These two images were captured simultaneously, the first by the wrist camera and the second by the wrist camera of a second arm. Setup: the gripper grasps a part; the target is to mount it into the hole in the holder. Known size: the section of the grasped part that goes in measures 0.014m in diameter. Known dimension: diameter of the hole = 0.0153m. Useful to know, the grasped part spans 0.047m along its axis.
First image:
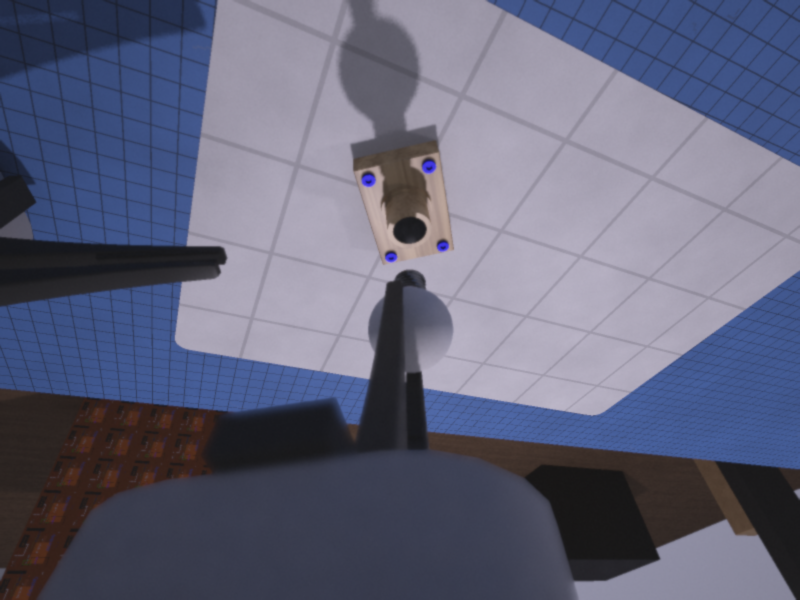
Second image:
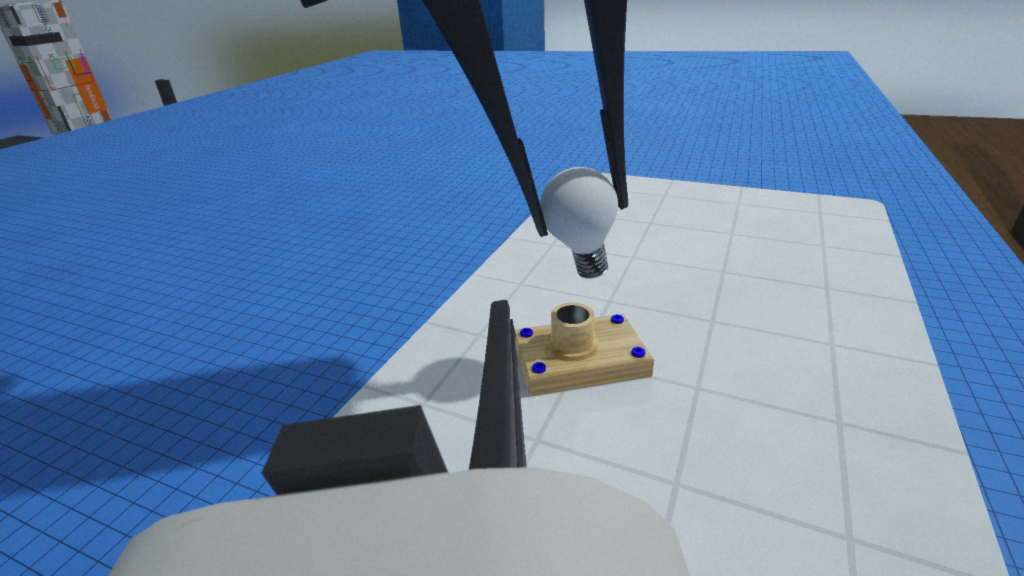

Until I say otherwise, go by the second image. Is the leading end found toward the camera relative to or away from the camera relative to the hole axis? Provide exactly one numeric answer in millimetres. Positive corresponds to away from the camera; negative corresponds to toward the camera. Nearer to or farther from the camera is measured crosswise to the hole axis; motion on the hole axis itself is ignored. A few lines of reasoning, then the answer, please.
The second image: leading end at (592, 269), hole at (572, 314)
The first image: leading end at (409, 282), hole at (409, 230)
Let g be the gap along the axis, d the offset away from the second image's camera, and s the offset to the right in the second image
s ≈ 8.4 mm
In the second image it looks 19.3 mm out along the axis: 0.82 g + 0.57 d - 0.01 s = 19.3
In the first image it looks -3.5 mm across the axis (right is positive): 0.97 d - 0.25 s = -3.5
Solving: g = 24.6 mm, d = -1.4 mm
=> -1.4

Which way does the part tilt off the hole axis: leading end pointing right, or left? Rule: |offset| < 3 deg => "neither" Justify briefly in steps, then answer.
Leading end at (592, 269)
30 mm back along its center line: (579, 210)
If it were straight, that would be at (595, 205)
The difference has a component of 15.8 px left
At about 2.53 px/mm, that's 15.8 / 2.53 = 6.2 mm
Its tail end leans asin(6.2 / 30) = 12° that way, so its leading end points right
=> right

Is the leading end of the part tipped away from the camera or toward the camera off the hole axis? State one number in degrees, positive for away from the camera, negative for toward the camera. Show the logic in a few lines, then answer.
If it were straight, the part would be seen about 60° from end-on
It's seen about 54° from end-on
Its tail end leans 60 - 54 = 6° toward the camera, so its leading end points away from the camera
=> 6
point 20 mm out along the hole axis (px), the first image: (414, 260)
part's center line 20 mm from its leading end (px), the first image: (410, 310)
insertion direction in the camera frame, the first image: [-0.09, -0.72, 0.69]
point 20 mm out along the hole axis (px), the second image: (573, 276)
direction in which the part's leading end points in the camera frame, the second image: [0.27, 0.78, 0.56]
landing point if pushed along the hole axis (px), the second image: (591, 316)
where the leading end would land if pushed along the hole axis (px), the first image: (404, 245)

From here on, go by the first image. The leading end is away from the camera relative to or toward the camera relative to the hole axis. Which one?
away
